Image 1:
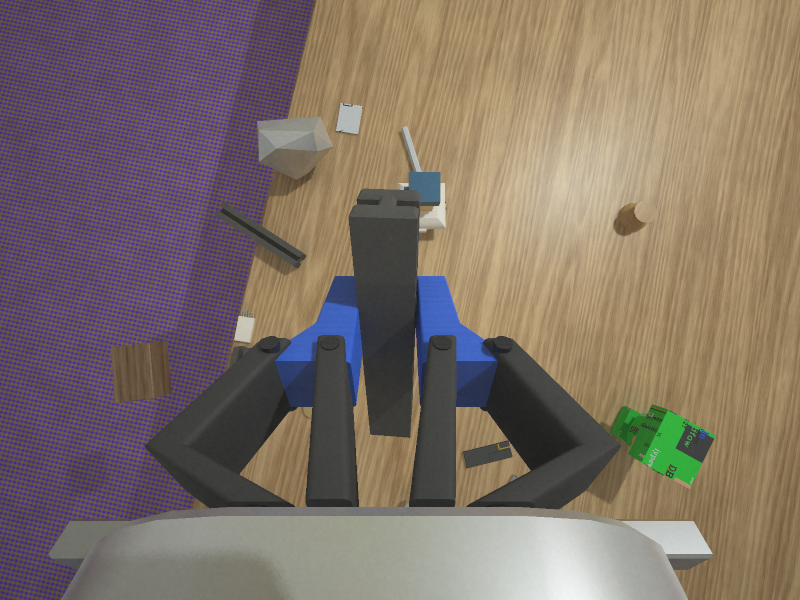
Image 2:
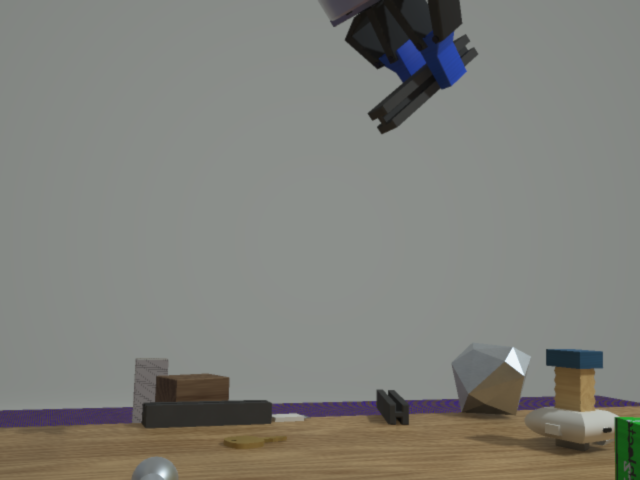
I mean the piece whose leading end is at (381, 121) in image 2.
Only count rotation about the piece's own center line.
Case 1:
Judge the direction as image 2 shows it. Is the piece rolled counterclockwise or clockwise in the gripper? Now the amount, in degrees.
counterclockwise, 5°
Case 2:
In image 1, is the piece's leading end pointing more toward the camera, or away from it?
away
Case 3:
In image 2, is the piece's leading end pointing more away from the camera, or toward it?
toward
